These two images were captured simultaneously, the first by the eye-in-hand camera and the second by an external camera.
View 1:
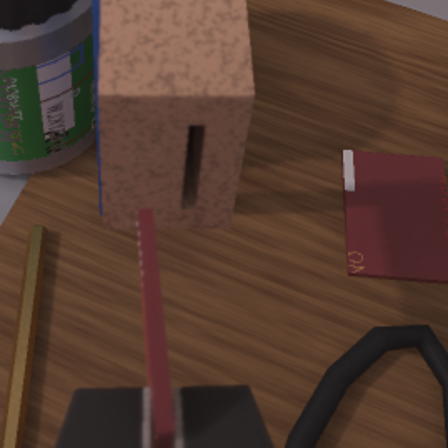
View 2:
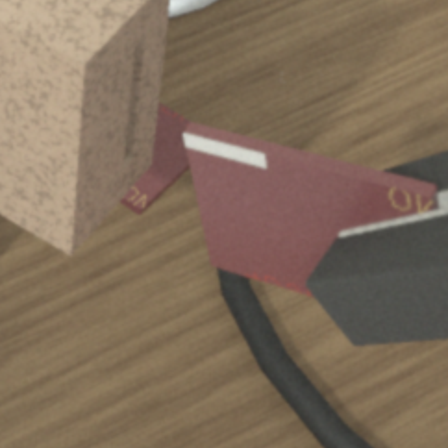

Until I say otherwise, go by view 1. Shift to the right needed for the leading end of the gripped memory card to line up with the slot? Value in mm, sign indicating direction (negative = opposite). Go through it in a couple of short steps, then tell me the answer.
Leading end at [147, 267], slot at [192, 169]
Gap along the axis ≈ 14.6 mm
Pushed straight in, it lands at [146, 175]
Its miss has a component of 45.8 px to the left
Scale that way ≈ 6.75 px/mm
Offset = 45.8 / 6.75 = 6.8 mm
Answer: +6.8
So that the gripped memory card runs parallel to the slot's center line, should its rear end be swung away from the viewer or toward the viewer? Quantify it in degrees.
away, 15°
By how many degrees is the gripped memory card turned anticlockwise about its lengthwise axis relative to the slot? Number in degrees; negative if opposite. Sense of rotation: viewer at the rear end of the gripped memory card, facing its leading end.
+2
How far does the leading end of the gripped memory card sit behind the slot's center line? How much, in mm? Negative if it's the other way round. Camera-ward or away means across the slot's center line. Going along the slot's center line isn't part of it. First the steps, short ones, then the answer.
View 1: leading end at [147, 267], slot at [192, 169]
View 2: leading end at [200, 195], slot at [133, 105]
Let g be the gap along the axis, d the offset away from view 1's camera, and s the offset to the right in view 1
s ≈ -6.8 mm
In view 1 it looks 13.2 mm out along the axis: 0.86 g + 0.51 d + 0.01 s = 13.2
In view 2 it looks 6.2 mm across the axis (down is positive): 0.59 d - 0.8 s = 6.2
Solving: g = 14.7 mm, d = 1.3 mm
Answer: +1.3
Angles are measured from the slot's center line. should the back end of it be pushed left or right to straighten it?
left
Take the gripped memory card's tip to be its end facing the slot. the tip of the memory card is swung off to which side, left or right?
left
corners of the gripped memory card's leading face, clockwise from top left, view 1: [136, 208], [152, 206], [156, 319], [142, 321]
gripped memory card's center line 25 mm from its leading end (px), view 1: [162, 433]
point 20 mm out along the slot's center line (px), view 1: [197, 299]
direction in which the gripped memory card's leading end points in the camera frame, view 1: [-0.08, -0.60, 0.79]
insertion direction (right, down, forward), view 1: [-0.01, -0.79, 0.62]
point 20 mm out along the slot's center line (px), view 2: [263, 174]
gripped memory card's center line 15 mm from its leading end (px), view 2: [307, 226]
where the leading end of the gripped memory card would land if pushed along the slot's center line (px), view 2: [105, 143]
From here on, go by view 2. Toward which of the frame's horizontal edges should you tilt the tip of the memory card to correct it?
Toward the top edge
